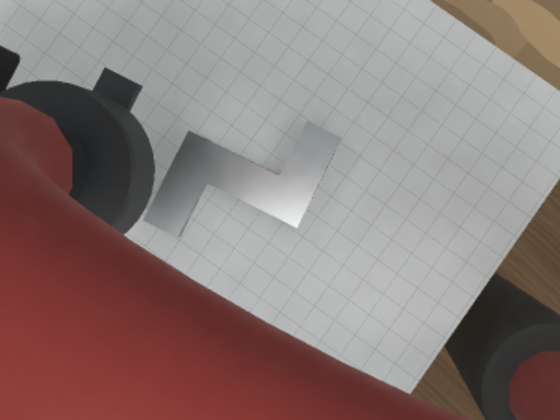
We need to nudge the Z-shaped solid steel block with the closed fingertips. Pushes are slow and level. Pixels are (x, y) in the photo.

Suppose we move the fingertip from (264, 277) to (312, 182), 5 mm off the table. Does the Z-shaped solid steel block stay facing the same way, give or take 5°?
No.
